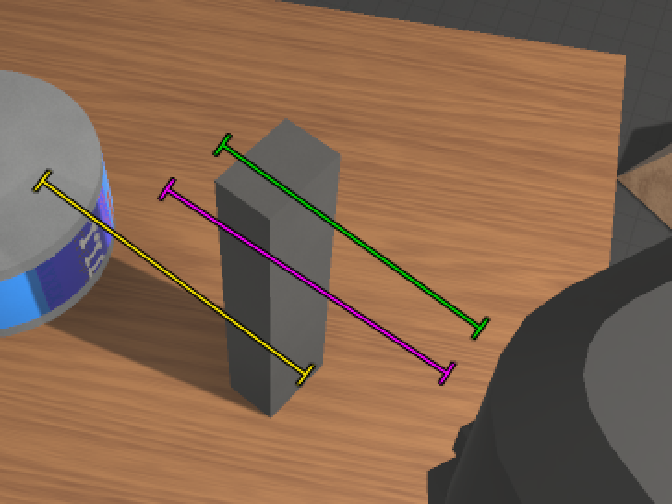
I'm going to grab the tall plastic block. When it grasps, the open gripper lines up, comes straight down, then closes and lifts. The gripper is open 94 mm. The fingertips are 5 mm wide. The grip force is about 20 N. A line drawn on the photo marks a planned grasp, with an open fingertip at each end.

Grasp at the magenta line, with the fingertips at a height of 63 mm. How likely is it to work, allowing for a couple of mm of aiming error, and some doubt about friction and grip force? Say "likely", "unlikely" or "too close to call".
likely
